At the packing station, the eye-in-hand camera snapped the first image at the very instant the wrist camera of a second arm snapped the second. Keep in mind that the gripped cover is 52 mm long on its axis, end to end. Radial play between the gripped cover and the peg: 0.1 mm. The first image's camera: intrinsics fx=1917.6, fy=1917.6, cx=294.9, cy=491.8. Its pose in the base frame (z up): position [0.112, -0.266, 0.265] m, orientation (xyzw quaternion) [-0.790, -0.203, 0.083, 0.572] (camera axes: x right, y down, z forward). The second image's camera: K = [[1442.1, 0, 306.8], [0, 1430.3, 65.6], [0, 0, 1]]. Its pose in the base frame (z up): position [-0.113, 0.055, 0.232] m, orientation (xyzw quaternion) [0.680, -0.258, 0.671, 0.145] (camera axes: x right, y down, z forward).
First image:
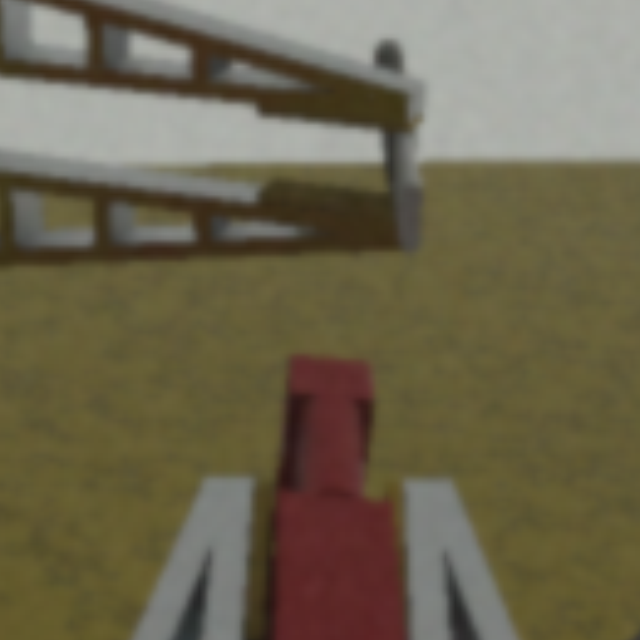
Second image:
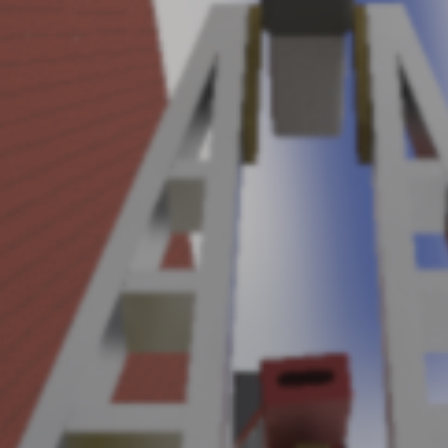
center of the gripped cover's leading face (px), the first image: (322, 426)
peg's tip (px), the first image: (411, 219)
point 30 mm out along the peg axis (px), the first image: (426, 310)
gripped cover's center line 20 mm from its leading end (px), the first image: (325, 525)
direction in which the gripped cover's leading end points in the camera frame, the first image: [0.00, -0.45, 0.89]
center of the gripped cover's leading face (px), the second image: (305, 378)
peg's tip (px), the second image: (307, 129)
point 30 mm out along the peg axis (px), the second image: (307, 231)
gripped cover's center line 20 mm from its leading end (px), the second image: (305, 418)
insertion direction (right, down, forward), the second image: [0.00, -0.53, -0.85]
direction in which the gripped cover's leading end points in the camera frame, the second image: [0.00, -0.53, -0.85]
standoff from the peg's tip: 59.1 mm
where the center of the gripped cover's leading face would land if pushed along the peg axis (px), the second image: (305, 212)
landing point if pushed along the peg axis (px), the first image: (317, 220)
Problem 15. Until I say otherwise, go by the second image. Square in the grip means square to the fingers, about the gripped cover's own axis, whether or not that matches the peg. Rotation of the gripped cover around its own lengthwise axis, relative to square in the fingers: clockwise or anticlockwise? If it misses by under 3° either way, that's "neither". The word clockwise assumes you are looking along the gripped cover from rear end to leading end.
clockwise
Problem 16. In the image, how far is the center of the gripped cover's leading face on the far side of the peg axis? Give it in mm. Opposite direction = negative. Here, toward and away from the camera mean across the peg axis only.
-11.4
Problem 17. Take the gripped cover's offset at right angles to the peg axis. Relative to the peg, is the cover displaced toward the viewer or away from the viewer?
Toward the viewer
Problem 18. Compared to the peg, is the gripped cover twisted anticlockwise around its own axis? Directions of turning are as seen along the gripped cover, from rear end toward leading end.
no
